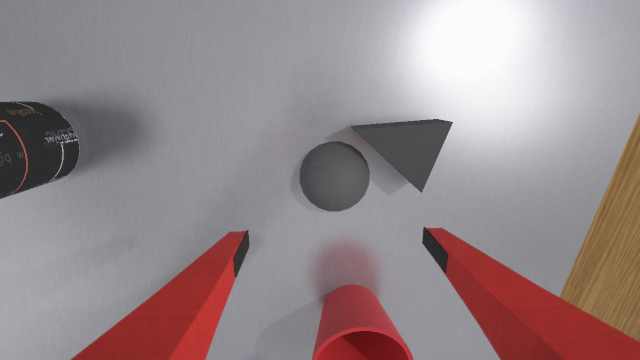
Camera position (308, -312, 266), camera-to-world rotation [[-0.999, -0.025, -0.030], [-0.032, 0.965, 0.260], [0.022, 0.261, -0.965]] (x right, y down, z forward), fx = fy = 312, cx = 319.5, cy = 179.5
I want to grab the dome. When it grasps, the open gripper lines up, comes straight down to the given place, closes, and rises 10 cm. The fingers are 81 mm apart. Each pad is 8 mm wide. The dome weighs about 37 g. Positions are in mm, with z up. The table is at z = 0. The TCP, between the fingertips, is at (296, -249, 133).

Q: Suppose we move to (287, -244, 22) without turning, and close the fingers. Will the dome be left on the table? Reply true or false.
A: true

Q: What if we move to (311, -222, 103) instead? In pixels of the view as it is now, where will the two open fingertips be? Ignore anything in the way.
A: (234, 257) and (374, 254)

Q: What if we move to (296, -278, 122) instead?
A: (251, 171) and (422, 168)

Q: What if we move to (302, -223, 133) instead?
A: (237, 286) and (403, 282)

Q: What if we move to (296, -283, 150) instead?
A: (237, 175) and (448, 172)
